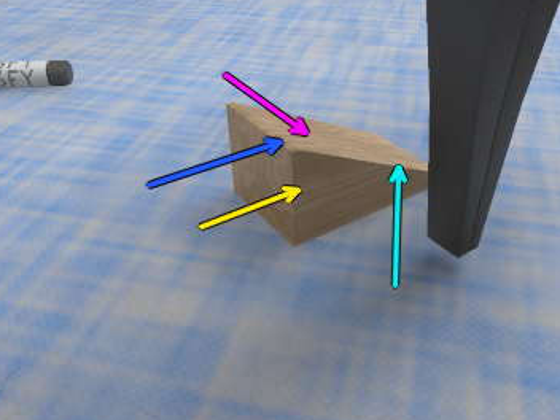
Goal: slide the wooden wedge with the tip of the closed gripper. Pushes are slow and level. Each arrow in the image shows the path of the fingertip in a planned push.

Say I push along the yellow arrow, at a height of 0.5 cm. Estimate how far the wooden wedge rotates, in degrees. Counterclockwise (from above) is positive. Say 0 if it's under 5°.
0
